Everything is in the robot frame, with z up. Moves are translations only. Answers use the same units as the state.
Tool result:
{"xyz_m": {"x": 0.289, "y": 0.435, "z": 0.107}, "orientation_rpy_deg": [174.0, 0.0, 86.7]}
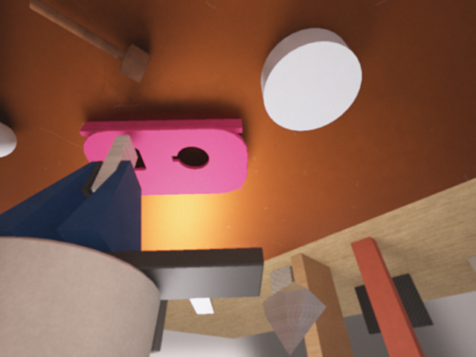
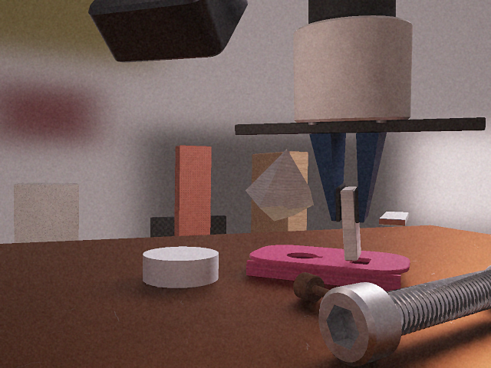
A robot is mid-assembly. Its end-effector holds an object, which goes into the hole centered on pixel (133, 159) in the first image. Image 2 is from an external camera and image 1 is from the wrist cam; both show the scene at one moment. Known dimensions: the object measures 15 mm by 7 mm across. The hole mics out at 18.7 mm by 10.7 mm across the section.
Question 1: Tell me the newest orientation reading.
[174.0, 0.0, 86.7]

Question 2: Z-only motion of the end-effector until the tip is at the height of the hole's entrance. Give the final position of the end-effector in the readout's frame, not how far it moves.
{"x": 0.289, "y": 0.435, "z": 0.103}
